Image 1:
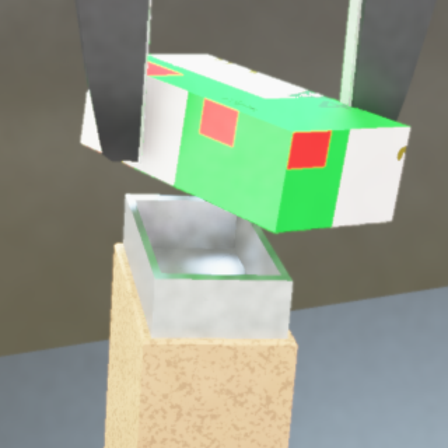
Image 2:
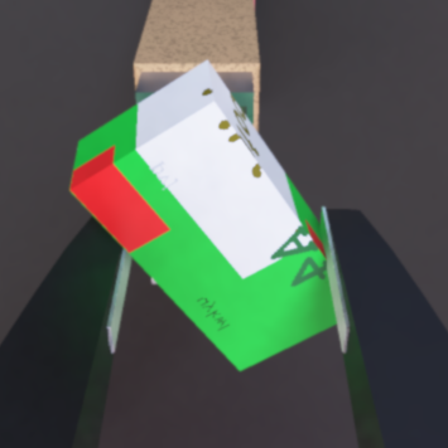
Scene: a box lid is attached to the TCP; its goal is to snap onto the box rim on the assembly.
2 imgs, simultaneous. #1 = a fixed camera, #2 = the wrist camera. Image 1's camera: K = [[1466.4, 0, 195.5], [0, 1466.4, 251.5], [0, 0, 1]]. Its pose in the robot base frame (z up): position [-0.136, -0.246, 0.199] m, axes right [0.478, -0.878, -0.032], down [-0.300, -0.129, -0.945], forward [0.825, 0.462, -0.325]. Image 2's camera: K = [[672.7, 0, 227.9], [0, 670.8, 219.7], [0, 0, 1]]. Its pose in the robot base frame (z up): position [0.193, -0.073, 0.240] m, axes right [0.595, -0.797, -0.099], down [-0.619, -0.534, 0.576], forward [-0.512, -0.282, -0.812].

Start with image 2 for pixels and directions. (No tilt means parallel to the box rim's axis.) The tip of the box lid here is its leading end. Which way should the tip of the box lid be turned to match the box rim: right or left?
Right

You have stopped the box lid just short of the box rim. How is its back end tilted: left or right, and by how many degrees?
Right, 5°

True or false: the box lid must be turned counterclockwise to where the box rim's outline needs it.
False

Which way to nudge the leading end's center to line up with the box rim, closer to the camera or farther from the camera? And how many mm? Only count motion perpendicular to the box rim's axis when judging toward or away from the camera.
farther, 5.3 mm

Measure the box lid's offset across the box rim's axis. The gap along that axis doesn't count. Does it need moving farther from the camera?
Yes.

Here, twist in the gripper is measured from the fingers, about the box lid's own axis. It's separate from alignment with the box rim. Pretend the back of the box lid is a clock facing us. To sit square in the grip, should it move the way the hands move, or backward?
It should move the way the hands move, 32°.

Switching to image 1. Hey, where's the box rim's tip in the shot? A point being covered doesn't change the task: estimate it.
(202,234)

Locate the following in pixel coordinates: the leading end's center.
(230,181)

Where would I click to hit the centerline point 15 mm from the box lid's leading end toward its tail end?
(242,109)

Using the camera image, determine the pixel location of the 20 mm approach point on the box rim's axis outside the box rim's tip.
(209,137)

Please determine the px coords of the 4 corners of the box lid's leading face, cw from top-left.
(81,143), (194,138), (391,221), (274,233)

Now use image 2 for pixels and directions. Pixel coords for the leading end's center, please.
(221,203)

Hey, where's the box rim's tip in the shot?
(198,197)

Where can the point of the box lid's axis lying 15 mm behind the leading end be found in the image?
(227,243)

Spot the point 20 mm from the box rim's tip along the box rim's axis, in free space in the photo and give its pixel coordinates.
(194,248)

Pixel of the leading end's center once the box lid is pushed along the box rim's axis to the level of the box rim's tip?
(222,180)

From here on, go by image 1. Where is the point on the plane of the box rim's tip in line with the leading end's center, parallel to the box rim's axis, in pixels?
(226,227)

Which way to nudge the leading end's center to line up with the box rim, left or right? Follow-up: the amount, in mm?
left, 4.8 mm

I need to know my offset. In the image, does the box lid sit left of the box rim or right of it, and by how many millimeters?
Right of it, 4.8 mm
